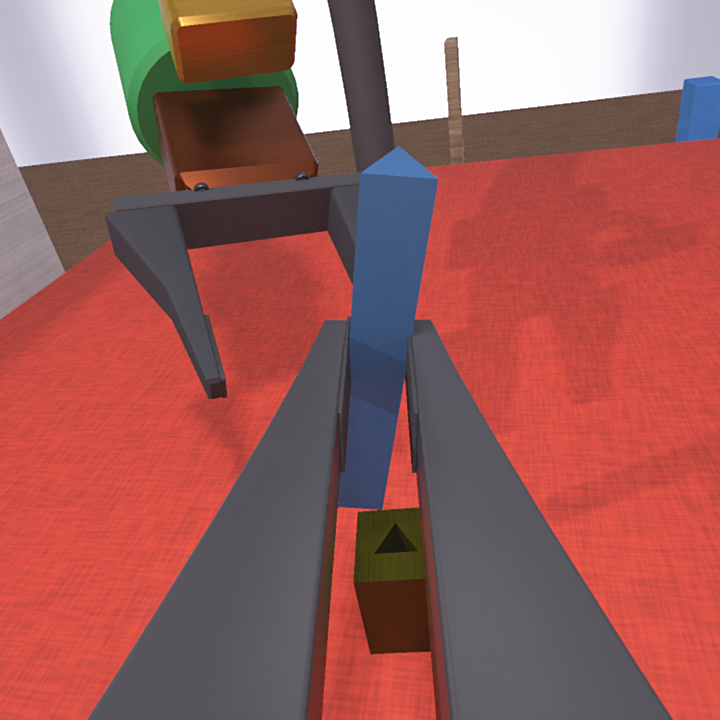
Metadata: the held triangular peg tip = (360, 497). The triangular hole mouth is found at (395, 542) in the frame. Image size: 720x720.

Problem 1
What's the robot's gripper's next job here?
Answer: Swing the held triangular peg's top 10° left and 14° to the far side, pivoting on its leading end. Move the held triangular peg 6.9 mm right and 1.1 mm to the near side. Then push it straight in.
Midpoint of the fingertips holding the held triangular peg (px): (377, 342)
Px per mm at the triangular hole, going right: 3.7
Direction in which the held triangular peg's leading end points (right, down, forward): [-0.06, 0.71, 0.70]
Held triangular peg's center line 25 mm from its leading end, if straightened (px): (345, 421)
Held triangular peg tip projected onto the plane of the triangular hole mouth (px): (370, 543)
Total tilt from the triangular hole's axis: 17°
